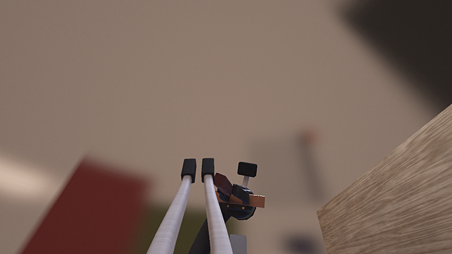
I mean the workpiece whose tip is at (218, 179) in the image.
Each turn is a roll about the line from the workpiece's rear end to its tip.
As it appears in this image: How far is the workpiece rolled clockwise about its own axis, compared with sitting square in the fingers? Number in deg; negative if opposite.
16
